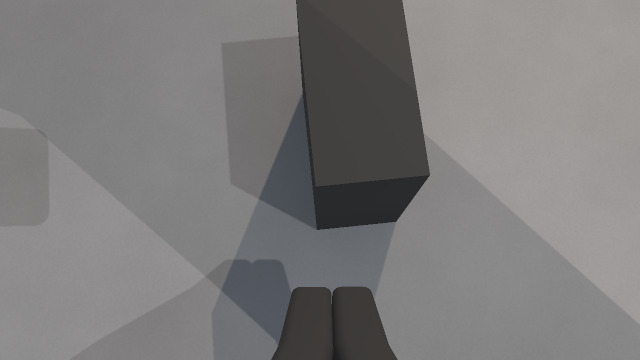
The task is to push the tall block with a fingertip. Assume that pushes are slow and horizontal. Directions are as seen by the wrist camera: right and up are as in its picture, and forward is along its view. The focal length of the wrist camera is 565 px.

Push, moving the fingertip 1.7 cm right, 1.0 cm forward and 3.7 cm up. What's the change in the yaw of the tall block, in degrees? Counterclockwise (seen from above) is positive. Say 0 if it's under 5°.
9
